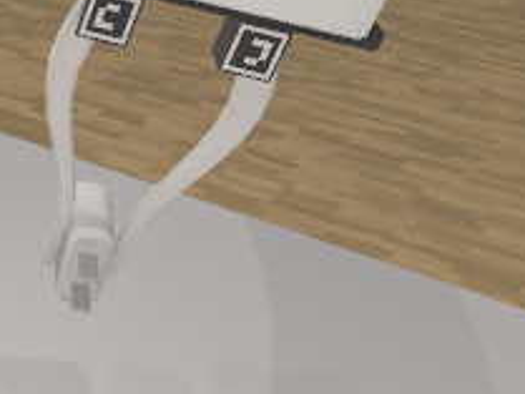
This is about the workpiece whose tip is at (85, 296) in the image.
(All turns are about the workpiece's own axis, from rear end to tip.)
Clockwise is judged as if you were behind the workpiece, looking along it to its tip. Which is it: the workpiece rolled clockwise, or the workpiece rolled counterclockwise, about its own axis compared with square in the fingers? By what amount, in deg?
clockwise, 7 degrees

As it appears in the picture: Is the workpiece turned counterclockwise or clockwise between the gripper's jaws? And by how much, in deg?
counterclockwise, 7 degrees
